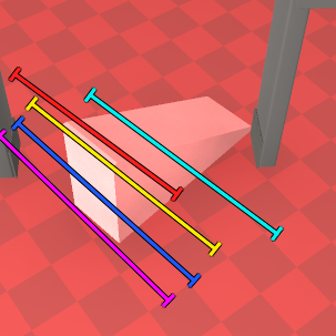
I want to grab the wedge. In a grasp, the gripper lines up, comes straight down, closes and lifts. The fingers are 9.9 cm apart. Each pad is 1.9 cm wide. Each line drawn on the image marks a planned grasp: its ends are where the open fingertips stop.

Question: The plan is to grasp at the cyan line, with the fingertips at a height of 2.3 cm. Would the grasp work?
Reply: Yes.
